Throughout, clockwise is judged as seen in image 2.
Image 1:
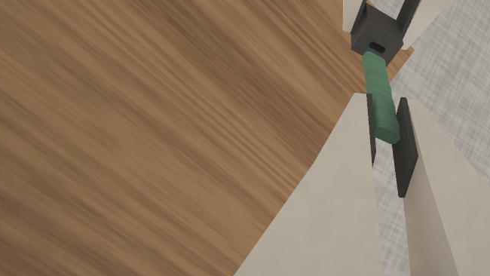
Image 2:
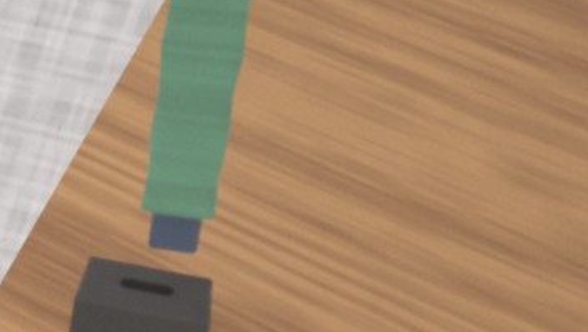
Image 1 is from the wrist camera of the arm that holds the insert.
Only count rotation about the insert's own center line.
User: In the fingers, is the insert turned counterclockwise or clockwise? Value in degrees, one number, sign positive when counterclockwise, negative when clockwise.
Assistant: -25
